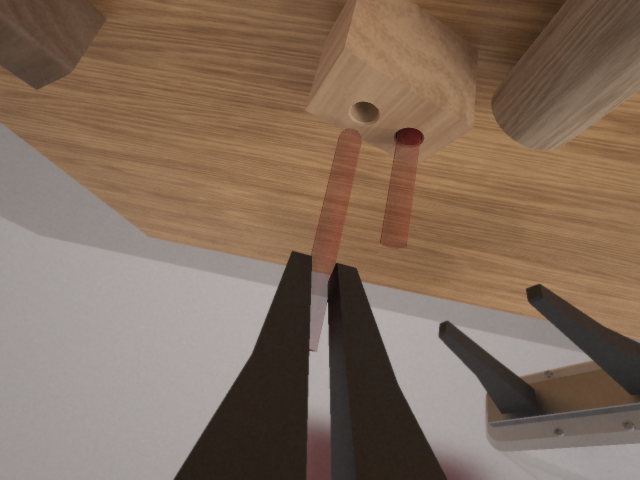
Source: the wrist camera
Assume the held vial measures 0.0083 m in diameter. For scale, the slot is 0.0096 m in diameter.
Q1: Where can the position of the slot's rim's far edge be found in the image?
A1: (361,123)

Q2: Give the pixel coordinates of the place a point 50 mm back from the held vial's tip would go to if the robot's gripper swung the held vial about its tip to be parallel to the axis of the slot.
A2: (322,262)

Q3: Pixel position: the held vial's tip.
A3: (352,130)

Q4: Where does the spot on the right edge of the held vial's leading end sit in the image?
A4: (357,131)

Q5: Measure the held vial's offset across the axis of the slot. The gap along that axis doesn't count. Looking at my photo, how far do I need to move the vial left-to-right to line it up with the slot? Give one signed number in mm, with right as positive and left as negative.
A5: +2.8 mm

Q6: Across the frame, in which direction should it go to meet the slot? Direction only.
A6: right

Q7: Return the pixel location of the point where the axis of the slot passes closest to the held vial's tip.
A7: (362,120)

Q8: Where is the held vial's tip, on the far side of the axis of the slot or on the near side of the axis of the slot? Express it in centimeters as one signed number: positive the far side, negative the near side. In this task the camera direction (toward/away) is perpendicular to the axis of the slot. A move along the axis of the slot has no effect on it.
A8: 0.61

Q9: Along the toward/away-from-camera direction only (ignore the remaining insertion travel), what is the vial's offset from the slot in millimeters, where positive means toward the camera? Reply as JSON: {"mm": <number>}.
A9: {"mm": -6.1}

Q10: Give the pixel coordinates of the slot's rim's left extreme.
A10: (350,111)

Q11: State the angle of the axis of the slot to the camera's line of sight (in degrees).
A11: 47.3 deg

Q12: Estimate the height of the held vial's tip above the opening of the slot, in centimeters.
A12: 0.29 cm

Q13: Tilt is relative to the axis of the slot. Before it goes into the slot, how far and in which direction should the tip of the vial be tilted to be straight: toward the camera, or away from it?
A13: 6.1° away from the camera

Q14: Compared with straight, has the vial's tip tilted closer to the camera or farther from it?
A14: Closer to the camera.

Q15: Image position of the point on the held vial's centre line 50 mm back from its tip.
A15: (321,266)

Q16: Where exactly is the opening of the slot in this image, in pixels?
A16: (364,113)

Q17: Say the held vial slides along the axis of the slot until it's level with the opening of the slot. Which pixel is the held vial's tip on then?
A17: (353,124)
